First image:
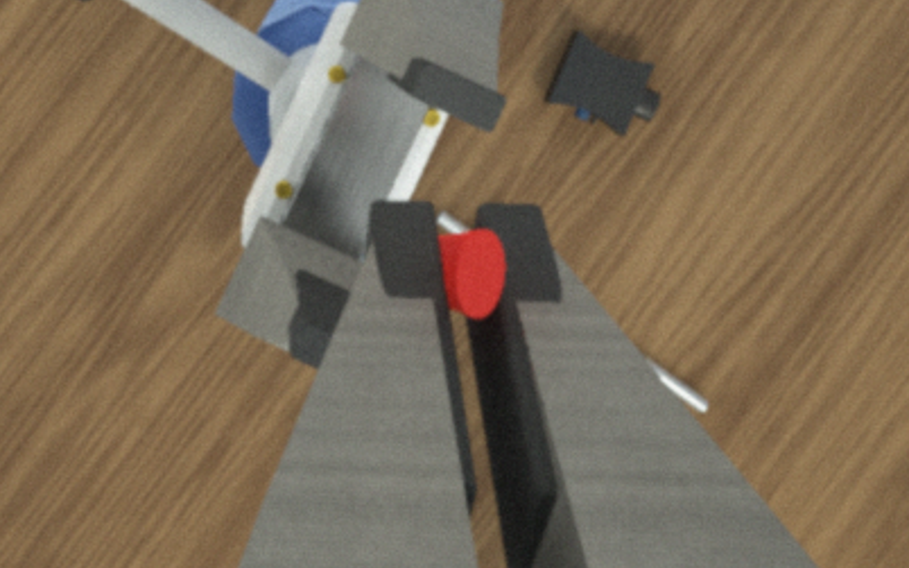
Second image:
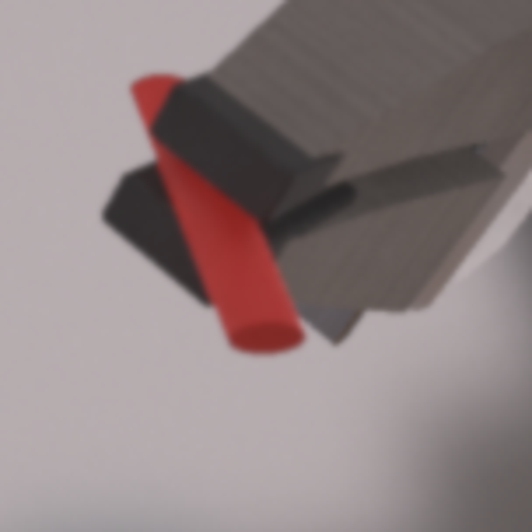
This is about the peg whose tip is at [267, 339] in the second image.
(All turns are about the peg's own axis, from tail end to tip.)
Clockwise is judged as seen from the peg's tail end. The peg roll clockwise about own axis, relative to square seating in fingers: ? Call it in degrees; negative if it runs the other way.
10
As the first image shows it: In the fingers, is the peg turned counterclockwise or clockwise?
clockwise
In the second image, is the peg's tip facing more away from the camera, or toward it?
toward
